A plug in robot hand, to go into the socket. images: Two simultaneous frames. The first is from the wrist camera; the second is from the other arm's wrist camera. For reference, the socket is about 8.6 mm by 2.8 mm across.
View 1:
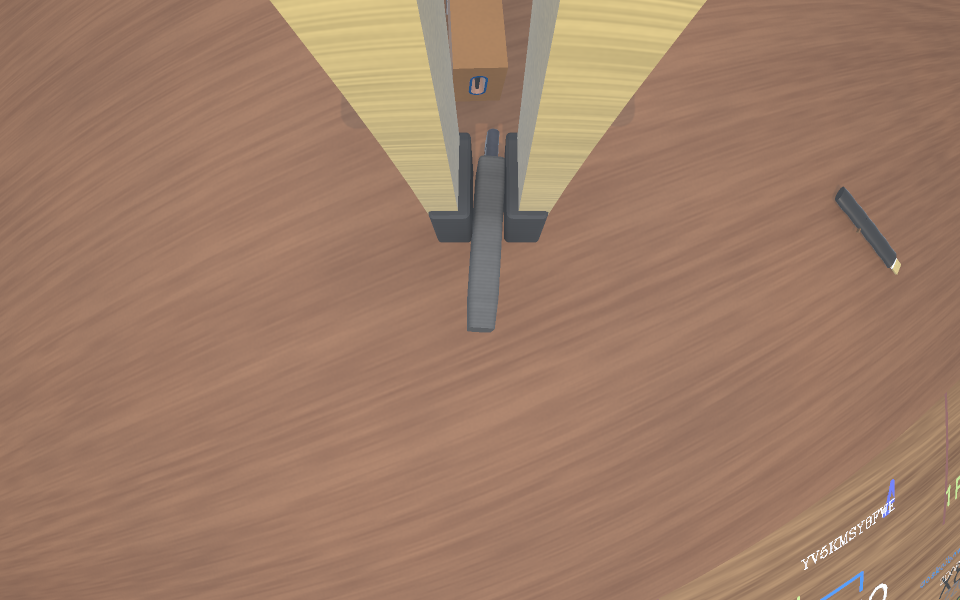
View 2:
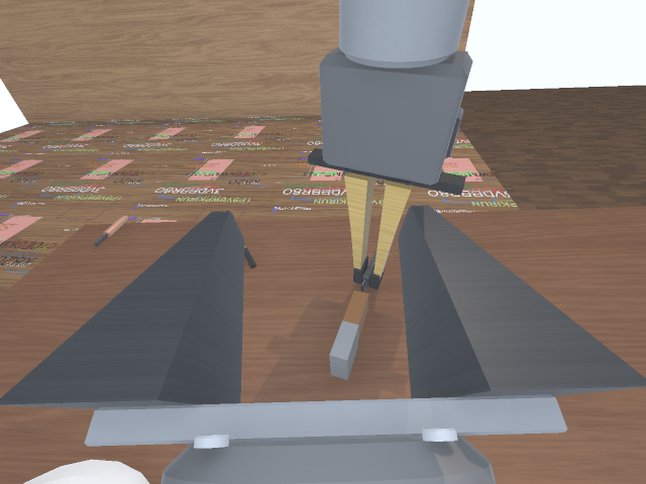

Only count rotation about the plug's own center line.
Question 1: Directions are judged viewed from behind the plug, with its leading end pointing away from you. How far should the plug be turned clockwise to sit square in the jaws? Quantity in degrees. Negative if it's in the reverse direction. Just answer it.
-5
